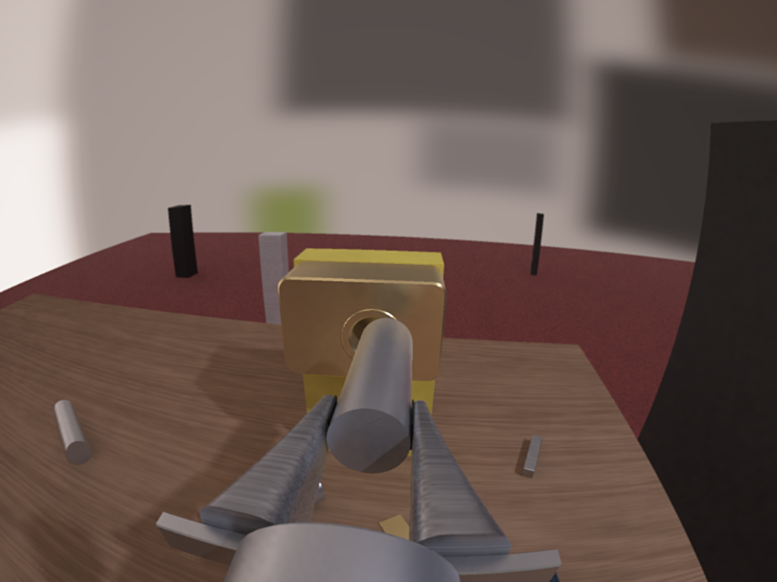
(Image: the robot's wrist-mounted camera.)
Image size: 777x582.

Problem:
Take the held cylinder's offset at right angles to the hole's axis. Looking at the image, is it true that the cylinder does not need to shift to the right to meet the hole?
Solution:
Yes
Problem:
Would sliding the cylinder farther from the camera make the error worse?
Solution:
No
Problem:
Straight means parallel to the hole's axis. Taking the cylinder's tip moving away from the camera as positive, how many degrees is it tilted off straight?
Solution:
5°
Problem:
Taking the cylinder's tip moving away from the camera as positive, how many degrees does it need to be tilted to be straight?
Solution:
-5°
